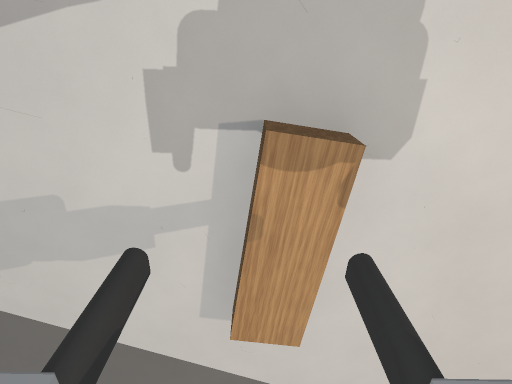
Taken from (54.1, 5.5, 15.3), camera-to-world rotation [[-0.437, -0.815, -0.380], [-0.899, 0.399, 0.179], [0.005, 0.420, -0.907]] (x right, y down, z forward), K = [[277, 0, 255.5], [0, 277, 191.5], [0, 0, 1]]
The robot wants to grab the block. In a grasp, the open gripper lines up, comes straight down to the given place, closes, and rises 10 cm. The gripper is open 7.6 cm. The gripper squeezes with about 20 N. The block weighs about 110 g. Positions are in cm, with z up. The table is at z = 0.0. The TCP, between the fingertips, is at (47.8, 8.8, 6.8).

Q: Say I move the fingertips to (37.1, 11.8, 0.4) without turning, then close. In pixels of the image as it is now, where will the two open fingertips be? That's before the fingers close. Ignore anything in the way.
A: (228, 323) and (327, 325)

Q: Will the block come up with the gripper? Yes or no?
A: No

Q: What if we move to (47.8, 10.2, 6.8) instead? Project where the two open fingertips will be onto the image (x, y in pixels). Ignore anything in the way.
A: (122, 275) and (314, 279)

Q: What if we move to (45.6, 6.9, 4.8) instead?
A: (227, 255) and (388, 258)

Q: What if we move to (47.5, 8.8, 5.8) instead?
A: (162, 254) and (341, 258)

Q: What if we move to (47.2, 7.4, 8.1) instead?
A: (181, 289) and (402, 294)

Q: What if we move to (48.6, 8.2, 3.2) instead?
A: (177, 200) and (332, 204)

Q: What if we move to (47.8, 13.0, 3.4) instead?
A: (104, 250) and (250, 253)

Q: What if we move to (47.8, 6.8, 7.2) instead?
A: (193, 251) and (403, 256)

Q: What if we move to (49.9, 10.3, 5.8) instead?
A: (98, 224) and (289, 229)
